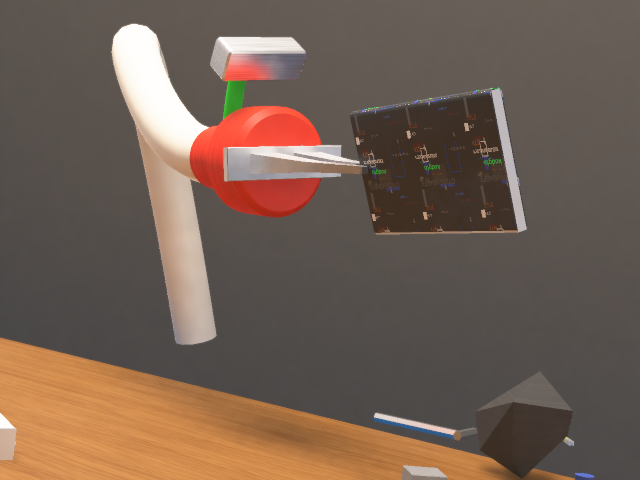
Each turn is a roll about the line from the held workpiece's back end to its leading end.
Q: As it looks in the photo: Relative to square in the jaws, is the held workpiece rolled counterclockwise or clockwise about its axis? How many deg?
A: 11.2° counterclockwise
